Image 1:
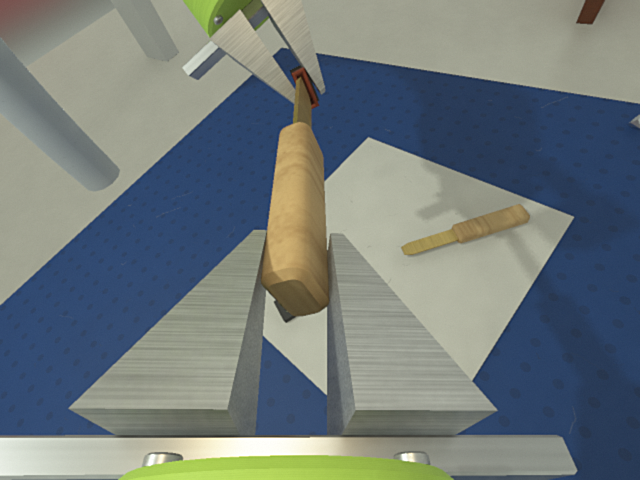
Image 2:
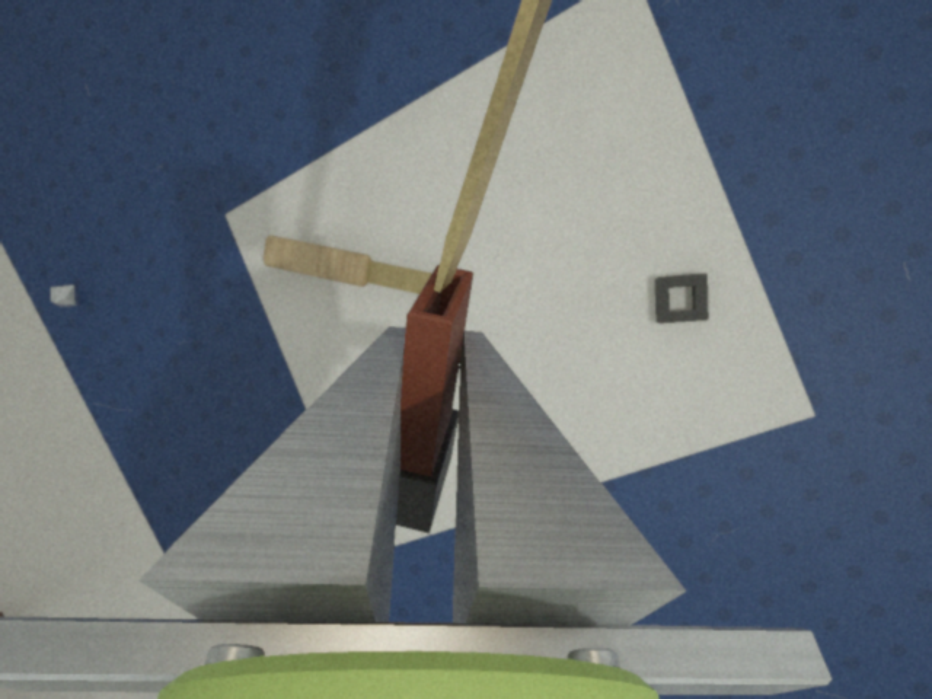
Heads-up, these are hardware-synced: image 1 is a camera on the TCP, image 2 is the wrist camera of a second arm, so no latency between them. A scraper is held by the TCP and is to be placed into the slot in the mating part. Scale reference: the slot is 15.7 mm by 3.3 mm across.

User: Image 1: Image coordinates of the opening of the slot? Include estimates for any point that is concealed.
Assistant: (305, 90)
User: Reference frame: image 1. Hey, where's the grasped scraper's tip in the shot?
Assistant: (304, 87)
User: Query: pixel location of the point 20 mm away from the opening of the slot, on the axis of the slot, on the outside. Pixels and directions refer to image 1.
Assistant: (306, 93)
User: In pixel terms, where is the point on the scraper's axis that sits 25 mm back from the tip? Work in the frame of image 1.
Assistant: (303, 109)
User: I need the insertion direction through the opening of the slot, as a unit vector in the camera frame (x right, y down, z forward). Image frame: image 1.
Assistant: [-0.05, -0.51, 0.86]
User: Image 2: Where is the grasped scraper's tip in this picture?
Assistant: (443, 285)
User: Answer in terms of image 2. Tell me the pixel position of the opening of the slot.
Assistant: (443, 289)
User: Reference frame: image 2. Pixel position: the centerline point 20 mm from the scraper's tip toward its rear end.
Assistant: (485, 157)
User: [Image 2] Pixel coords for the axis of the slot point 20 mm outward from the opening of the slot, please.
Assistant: (458, 162)
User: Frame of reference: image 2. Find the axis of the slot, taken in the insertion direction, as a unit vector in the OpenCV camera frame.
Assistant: [-0.13, 0.80, 0.58]
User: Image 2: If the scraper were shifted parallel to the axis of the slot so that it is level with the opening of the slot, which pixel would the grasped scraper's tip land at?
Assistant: (442, 294)
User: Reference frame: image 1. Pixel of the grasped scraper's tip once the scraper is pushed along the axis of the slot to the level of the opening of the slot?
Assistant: (304, 86)
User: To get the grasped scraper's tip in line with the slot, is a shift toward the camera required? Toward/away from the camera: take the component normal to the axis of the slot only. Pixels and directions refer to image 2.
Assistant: no
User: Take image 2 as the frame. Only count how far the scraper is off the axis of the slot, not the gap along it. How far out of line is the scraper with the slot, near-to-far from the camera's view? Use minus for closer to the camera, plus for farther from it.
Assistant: -1.8 mm
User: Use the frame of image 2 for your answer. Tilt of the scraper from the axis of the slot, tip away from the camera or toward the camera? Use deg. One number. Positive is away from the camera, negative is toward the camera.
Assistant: -14
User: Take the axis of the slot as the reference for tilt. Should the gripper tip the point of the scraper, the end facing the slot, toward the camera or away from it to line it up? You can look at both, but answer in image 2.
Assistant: Away from it
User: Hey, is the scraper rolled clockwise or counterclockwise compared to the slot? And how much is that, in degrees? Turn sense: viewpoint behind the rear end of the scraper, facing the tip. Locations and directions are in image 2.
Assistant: clockwise, 1°
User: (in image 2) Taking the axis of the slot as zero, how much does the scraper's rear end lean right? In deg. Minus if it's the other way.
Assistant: +12
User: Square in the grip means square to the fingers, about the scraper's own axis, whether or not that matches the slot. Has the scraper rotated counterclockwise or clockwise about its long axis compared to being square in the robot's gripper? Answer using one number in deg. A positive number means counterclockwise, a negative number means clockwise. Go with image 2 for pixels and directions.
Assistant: +26
